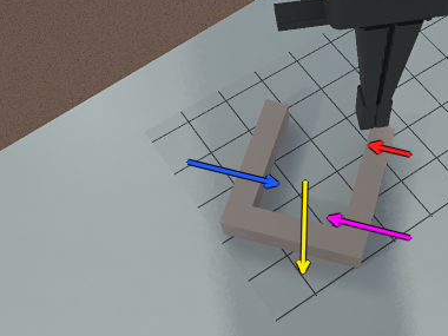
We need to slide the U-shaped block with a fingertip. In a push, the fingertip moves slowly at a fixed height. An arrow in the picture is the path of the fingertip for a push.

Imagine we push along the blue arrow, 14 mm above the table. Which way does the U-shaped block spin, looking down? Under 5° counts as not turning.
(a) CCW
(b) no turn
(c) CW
b
